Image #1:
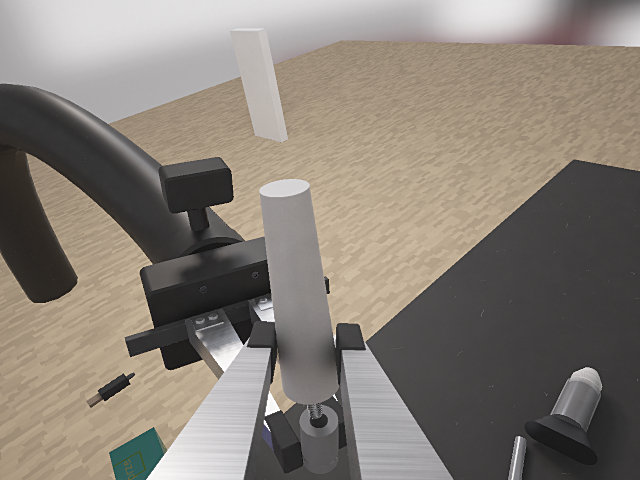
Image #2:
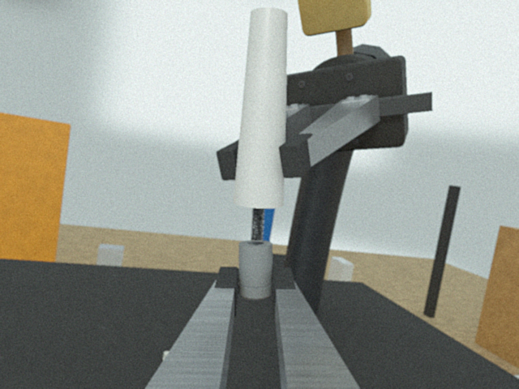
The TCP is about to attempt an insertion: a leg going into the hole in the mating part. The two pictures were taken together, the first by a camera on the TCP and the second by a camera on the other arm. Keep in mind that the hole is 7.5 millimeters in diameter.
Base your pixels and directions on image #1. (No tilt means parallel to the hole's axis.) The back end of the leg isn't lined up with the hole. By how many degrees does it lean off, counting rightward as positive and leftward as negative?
-4°

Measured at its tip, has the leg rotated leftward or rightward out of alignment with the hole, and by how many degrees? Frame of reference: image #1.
Rightward, 4°

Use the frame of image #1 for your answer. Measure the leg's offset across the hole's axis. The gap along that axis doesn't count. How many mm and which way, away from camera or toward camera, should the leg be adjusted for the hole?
1.8 mm toward the camera.

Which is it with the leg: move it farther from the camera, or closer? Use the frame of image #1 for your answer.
Move it closer to the camera, 1.8 mm.

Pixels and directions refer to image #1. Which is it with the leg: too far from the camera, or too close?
Too far from the camera, 1.8 mm.

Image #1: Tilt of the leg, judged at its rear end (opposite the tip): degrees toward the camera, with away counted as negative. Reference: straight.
-3°

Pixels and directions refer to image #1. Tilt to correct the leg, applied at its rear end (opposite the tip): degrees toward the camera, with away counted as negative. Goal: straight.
3°

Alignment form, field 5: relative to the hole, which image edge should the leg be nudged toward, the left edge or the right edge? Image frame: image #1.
Right edge

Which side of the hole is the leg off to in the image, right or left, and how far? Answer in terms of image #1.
Left, 1.3 mm
